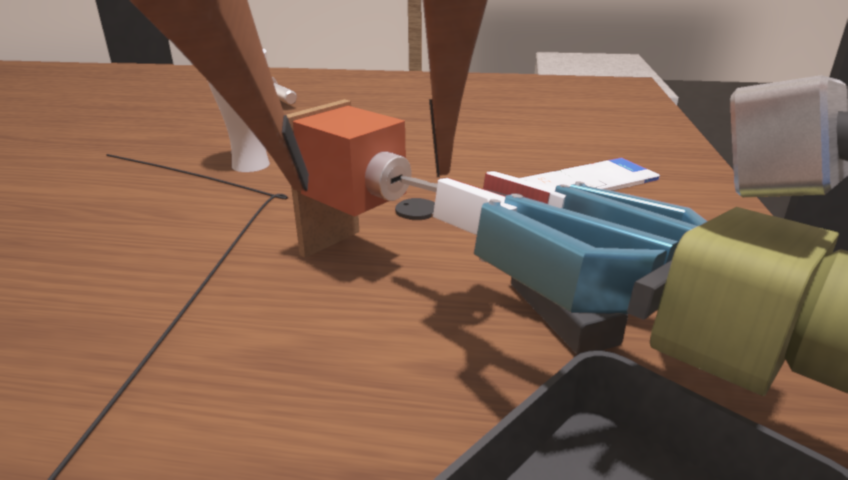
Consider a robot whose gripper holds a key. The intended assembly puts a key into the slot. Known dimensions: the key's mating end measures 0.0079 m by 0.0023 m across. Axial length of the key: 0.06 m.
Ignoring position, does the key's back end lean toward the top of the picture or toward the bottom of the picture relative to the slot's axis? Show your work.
Leading end at [402, 178]
10 mm back along its center line: [417, 182]
If it were straight, that would be at [417, 183]
The difference has a component of 1.2 px toward the top of the picture
At about 2.06 px/mm, that's 1.2 / 2.06 = 0.6 mm
Its back end leans asin(0.6 / 10) = 3° that way, so its leading end points toward the bottom of the picture
=> up
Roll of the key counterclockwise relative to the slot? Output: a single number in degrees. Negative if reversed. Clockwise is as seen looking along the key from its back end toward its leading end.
-12
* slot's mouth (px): [396, 179]
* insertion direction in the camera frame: [-0.75, -0.30, 0.59]
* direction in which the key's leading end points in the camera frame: [-0.78, -0.25, 0.57]
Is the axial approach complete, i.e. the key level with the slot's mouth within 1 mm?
no
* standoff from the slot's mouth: 4.0 mm
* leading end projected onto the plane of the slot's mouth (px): [396, 176]
